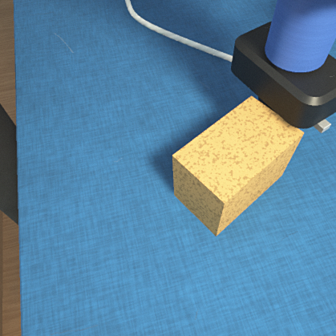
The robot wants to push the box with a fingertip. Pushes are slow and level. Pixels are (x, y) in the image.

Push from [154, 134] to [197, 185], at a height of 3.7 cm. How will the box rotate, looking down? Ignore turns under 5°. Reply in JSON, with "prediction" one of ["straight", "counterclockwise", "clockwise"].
{"prediction": "counterclockwise"}
